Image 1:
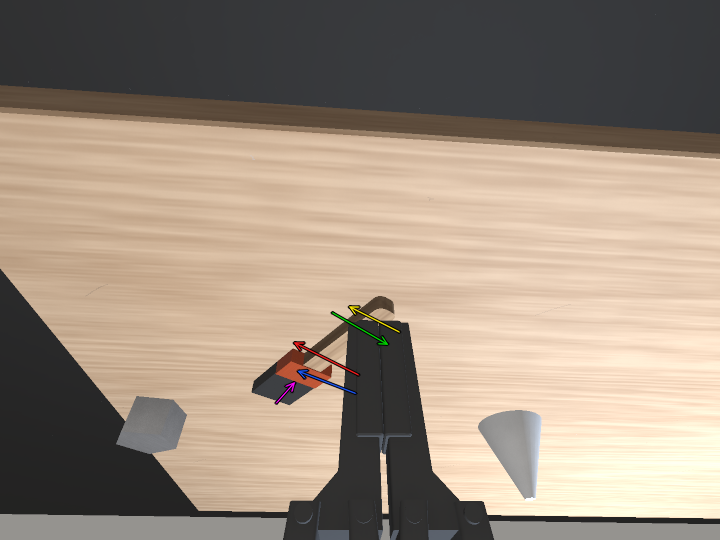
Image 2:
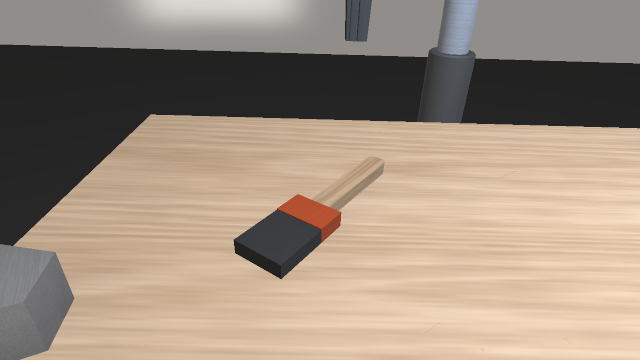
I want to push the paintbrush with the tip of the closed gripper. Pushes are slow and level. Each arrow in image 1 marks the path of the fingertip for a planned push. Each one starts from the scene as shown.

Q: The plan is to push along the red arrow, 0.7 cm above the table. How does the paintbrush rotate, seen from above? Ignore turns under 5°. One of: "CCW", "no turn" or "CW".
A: CCW

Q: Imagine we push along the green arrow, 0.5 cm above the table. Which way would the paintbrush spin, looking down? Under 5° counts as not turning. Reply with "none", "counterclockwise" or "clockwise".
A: clockwise

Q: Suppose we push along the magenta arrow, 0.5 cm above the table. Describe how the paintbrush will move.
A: It slides along with almost no turn.
